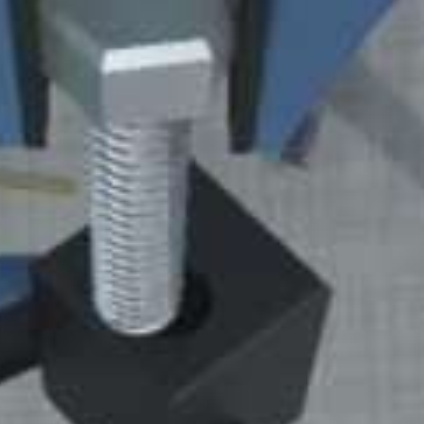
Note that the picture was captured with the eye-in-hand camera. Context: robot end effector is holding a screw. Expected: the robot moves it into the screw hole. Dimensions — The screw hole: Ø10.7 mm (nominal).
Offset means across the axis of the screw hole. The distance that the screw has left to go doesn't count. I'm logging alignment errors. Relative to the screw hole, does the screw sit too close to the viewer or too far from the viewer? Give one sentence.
It sits too close to the viewer.

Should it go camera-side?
No.

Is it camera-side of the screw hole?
Yes.

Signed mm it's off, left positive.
3 mm

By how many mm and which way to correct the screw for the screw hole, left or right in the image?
3 mm right
